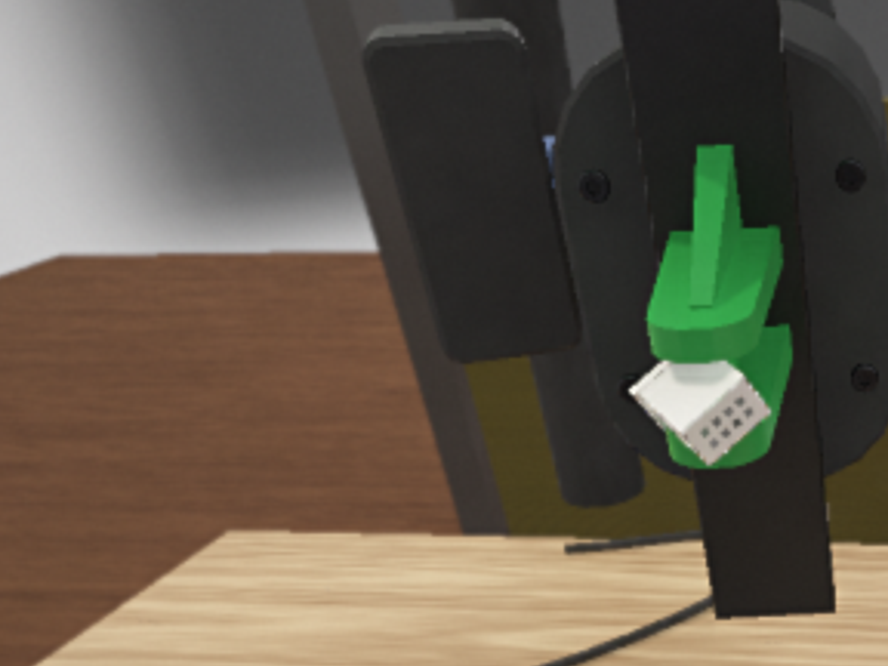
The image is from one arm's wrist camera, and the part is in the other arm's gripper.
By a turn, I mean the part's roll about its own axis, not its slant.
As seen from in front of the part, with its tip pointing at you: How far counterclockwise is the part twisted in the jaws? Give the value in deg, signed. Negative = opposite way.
+30
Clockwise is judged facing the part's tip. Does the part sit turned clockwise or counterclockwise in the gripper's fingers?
Counterclockwise
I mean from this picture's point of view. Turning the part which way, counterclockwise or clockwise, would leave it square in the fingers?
Clockwise
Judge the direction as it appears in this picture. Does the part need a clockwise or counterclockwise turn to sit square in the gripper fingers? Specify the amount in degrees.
Clockwise, 30 degrees
